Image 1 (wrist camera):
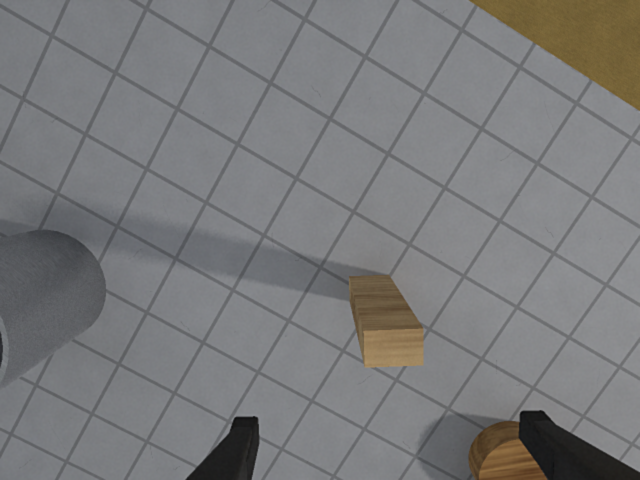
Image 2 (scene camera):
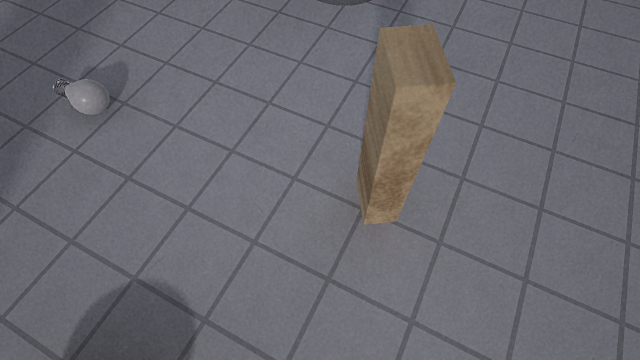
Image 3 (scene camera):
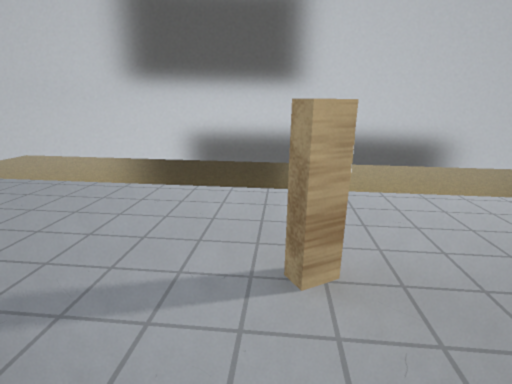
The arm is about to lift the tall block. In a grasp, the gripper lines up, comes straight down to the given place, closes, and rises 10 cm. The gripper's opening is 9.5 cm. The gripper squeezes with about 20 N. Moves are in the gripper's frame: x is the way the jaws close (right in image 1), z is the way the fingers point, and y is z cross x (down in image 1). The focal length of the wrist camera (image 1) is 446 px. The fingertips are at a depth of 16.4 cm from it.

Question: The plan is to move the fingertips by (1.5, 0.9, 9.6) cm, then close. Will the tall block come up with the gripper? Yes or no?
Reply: Yes
